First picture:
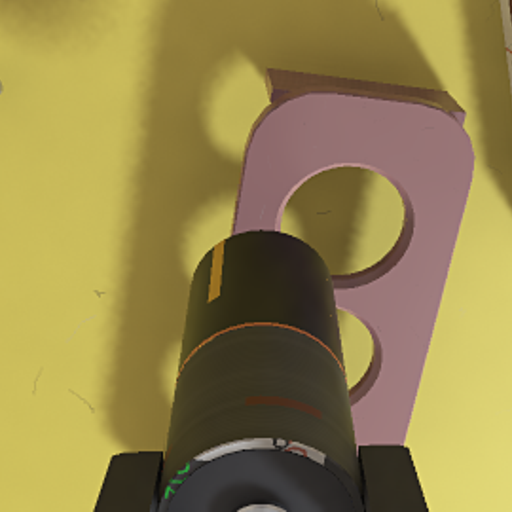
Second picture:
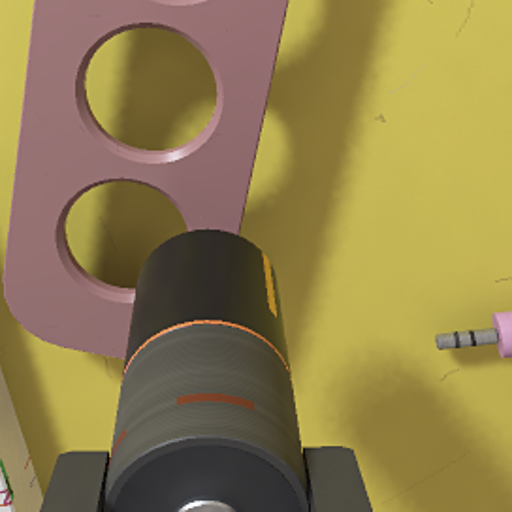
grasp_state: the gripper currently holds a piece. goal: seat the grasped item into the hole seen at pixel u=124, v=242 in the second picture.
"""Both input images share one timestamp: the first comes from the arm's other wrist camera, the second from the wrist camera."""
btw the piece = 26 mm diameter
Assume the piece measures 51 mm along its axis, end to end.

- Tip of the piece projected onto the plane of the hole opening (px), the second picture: (214, 239)
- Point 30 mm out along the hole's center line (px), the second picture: (92, 331)
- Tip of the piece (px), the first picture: (262, 292)
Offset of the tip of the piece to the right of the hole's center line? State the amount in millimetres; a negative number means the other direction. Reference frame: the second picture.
17.9
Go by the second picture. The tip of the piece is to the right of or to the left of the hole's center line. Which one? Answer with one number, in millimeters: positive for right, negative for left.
17.9
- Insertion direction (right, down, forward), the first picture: [-0.11, -0.29, 0.95]
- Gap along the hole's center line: 18.8 mm
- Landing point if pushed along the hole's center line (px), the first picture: (254, 239)
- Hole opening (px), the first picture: (345, 227)
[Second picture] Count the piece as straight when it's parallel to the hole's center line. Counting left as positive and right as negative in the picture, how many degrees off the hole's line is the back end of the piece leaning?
-5°
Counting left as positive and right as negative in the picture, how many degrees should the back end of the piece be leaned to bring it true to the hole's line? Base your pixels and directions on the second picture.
5°
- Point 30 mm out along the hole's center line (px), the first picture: (376, 314)
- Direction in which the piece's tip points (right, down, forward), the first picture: [-0.03, -0.29, 0.96]
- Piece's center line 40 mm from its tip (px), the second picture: (206, 460)
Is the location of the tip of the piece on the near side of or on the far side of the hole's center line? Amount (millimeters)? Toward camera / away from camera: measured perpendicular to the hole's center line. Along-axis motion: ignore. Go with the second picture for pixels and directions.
Near side, 5.8 mm
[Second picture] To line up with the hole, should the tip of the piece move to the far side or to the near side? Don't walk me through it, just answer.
Far side
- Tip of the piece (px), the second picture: (207, 291)
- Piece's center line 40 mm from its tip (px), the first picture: (261, 463)
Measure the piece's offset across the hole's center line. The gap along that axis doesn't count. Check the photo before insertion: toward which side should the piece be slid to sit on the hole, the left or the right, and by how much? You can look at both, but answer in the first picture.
The right, 18.7 mm
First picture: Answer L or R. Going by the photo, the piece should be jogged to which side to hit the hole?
R
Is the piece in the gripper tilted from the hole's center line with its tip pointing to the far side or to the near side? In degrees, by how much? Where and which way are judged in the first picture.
Far side, 1°
